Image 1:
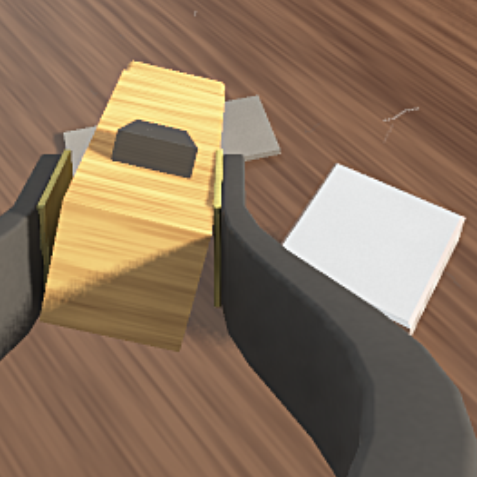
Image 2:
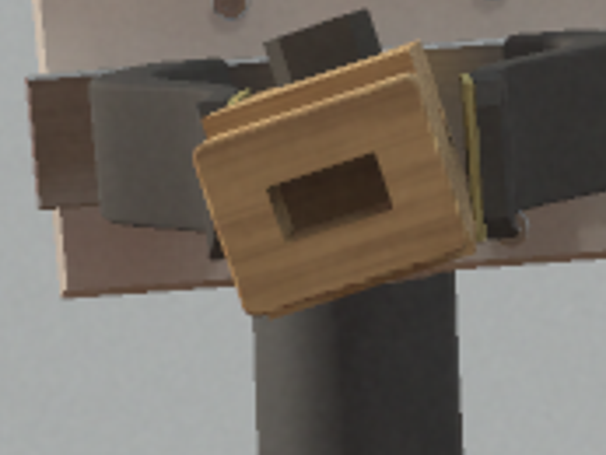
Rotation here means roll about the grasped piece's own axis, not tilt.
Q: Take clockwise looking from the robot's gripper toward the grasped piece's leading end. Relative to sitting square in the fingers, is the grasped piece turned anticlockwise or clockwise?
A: clockwise
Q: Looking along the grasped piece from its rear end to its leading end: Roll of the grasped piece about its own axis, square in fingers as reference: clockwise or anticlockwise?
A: clockwise
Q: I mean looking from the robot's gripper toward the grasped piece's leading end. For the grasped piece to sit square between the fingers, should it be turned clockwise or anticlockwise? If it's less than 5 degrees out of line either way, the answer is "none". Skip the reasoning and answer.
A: anticlockwise
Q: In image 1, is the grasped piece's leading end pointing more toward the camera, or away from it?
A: away
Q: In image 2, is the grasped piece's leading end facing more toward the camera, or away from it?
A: toward
